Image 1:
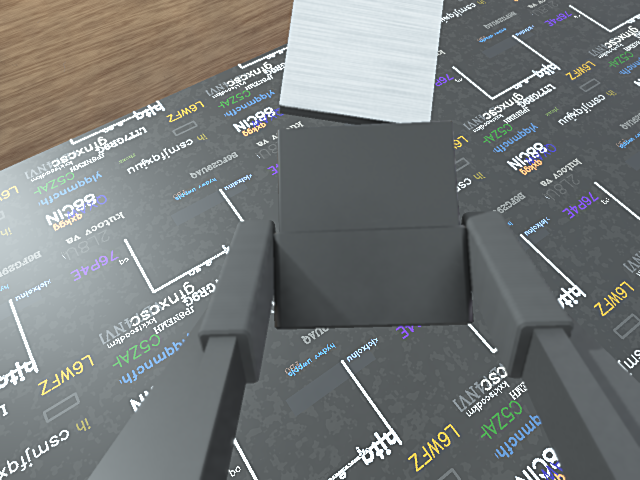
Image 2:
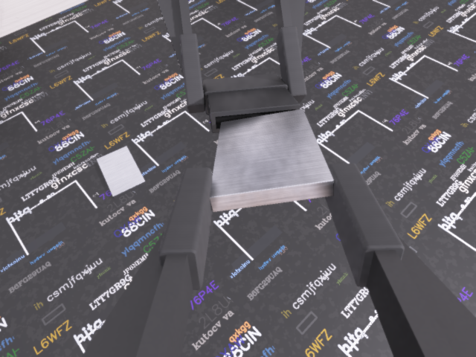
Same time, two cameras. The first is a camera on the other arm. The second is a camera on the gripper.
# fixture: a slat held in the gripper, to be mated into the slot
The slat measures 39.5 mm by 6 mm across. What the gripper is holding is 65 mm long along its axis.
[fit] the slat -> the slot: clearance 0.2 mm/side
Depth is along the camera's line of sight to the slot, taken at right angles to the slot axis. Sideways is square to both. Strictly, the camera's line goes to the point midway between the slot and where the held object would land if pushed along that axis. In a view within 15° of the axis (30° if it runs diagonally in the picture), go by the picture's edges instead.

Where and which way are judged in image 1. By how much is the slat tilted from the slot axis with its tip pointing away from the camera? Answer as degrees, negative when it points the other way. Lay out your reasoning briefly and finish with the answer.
Tip at [353, 120]
30 mm back along its center line: [366, 14]
If it were straight, that would be at [349, 16]
The difference has a component of 1.7 px closer to the camera
At about 2.28 px/mm, that's 1.7 / 2.28 = 0.7 mm
Its tail end leans asin(0.7 / 30) = 1° that way, so its tip points farther from the camera
Answer: 1
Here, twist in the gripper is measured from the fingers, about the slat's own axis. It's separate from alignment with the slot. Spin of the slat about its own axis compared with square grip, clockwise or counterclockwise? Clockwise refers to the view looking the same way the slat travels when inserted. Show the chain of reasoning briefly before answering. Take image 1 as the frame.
Across its tip, its midline runs from [279, 109] to [425, 131]
Square in the fingers, that would run from [280, 113] to [428, 128]
So it's rolled about 8° counterclockwise
Answer: Counterclockwise
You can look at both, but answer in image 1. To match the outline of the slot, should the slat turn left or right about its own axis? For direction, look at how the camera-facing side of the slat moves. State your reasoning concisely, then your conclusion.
Across its tip, its midline runs from [279, 109] to [425, 131]
Matched to the slot, that would run from [280, 113] to [428, 128]
So it's rolled about 8° right
Answer: Left
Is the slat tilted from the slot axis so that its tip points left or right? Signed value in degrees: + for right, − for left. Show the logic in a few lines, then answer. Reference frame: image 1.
Tip at [353, 120]
30 mm back along its center line: [366, 14]
If it were straight, that would be at [349, 16]
The difference has a component of 17.7 px right
At about 3.69 px/mm, that's 17.7 / 3.69 = 4.8 mm
Its tail end leans asin(4.8 / 30) = 9° that way, so its tip points left
Answer: -9
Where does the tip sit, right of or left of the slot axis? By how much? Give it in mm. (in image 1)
Left, 2.5 mm
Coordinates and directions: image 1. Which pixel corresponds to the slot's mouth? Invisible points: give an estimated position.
[363, 131]
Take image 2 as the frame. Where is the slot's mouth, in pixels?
[256, 119]
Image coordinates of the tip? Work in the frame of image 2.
[262, 121]
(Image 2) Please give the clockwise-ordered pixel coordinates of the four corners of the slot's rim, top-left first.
[215, 116], [295, 109], [295, 121], [216, 128]
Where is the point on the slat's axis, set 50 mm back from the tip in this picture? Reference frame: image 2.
[268, 173]
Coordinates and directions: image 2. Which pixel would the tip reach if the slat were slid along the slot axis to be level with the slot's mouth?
[261, 118]
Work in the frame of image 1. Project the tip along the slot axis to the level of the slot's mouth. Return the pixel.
[353, 132]
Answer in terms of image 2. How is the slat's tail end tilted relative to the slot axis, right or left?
Left
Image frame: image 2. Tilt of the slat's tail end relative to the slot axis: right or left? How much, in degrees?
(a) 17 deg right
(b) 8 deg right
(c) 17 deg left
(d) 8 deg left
d
